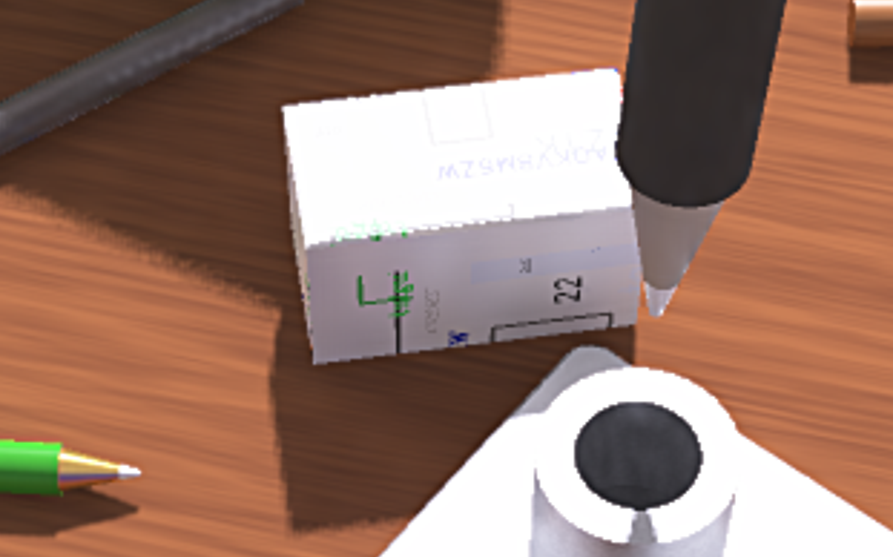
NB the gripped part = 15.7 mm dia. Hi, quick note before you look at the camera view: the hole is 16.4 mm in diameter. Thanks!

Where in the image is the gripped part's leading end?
(655, 312)

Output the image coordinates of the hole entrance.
(638, 454)

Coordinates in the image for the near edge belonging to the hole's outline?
(631, 510)

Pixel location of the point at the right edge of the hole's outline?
(703, 462)

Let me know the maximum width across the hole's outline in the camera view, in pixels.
130 px

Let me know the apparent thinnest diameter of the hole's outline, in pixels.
109 px

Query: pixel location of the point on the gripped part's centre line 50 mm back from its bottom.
(709, 9)

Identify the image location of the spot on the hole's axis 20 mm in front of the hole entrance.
(649, 363)

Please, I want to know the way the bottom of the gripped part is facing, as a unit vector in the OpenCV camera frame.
[-0.05, 0.52, 0.85]

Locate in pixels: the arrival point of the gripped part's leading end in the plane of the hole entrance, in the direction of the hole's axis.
(646, 385)

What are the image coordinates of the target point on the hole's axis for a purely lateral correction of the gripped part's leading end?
(647, 383)

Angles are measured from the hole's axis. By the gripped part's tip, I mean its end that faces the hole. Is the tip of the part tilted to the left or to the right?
The tip is tilted to the left.

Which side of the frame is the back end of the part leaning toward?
Right

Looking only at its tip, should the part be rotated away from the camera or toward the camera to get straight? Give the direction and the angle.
Away from the camera, 4°

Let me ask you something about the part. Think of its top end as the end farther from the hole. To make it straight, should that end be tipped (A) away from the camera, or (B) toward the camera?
B

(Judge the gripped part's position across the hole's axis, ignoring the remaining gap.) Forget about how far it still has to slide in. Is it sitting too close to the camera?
No

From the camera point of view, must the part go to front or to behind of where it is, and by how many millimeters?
To front, 10.6 mm
